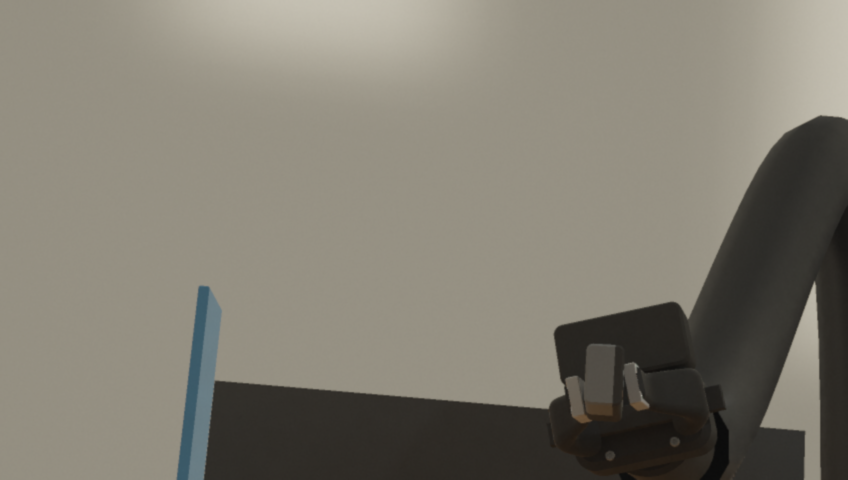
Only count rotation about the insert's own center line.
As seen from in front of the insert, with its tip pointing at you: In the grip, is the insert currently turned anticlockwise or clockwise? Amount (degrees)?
15° clockwise
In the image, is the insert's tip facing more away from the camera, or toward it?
toward
